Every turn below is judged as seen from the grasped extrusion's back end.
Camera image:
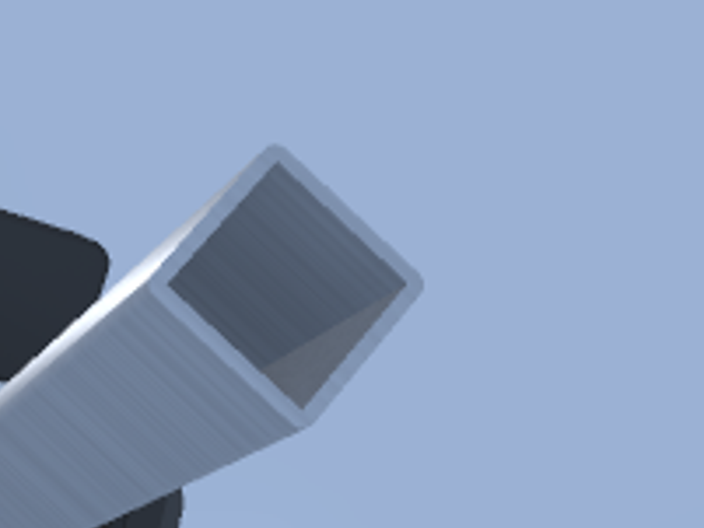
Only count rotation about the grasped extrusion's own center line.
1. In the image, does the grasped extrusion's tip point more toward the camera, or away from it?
toward
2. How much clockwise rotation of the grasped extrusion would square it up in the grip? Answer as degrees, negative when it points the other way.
27.0
